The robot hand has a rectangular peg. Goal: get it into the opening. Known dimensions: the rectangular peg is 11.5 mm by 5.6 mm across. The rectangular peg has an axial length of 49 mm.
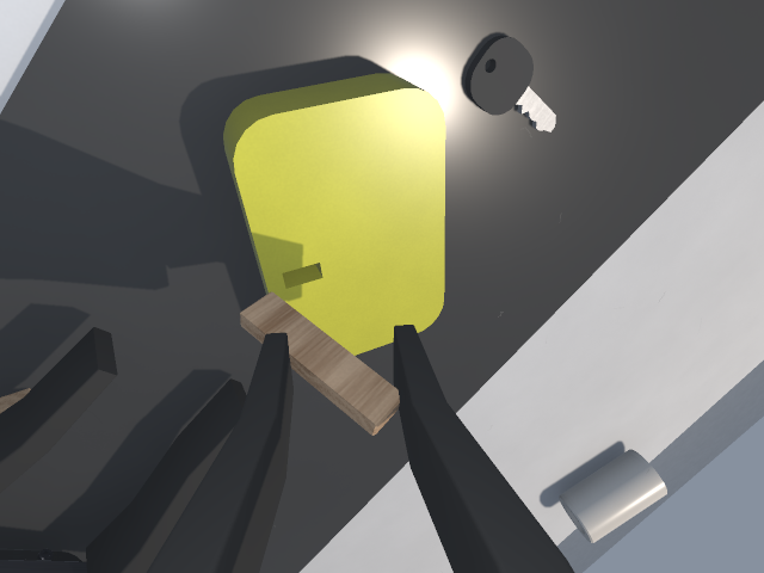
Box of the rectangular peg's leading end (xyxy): [240, 292, 269, 322]
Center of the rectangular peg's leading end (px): x=255, y=307
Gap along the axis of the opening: 8.5 mm
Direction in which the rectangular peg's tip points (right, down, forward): [-0.78, -0.55, 0.32]
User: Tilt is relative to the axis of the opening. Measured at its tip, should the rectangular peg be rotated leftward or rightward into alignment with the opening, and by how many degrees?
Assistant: Rightward, 26°
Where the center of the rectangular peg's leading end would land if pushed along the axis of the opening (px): x=249, y=290
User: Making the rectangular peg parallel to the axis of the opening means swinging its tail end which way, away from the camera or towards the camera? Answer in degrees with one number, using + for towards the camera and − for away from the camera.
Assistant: 22
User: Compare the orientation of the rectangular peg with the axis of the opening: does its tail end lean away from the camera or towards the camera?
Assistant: Away
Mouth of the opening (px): x=303, y=275
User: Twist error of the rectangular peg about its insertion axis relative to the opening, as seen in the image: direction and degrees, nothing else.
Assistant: clockwise 6°
